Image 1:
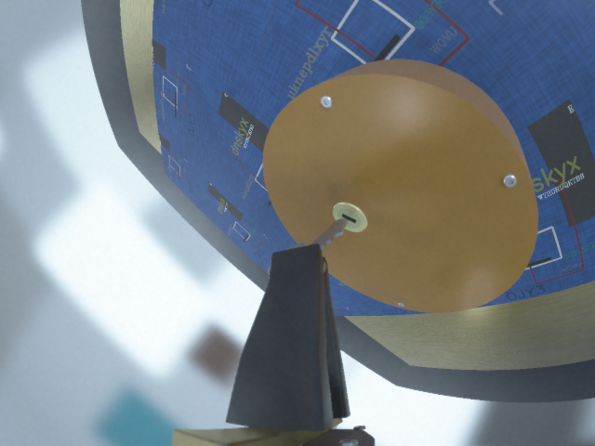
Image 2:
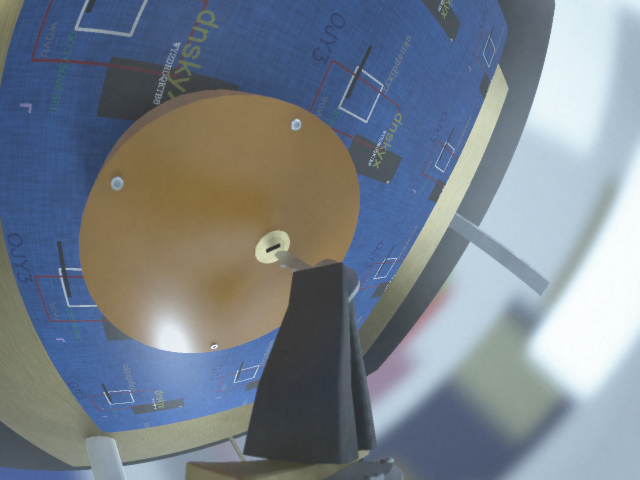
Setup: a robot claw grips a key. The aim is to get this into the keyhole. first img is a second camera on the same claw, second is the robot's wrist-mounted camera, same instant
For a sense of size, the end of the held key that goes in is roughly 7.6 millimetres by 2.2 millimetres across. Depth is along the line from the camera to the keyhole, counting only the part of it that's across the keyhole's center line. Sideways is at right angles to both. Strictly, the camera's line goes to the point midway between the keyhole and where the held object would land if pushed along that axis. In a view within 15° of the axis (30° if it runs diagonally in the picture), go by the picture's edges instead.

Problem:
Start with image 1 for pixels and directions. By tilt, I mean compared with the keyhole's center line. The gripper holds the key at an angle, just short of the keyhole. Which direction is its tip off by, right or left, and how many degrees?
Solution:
Right, 10 degrees

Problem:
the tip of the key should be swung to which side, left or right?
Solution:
left

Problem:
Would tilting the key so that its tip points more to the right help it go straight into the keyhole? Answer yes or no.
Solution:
no

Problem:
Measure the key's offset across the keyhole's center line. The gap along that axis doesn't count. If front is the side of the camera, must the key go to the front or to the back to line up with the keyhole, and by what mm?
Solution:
To the back, 2 mm.

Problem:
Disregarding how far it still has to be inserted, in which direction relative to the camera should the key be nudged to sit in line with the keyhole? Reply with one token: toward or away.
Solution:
away

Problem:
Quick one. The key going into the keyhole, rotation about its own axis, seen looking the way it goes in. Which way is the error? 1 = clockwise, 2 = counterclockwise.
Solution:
2

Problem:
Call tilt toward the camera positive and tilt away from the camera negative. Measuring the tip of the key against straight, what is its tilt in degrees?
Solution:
+10°
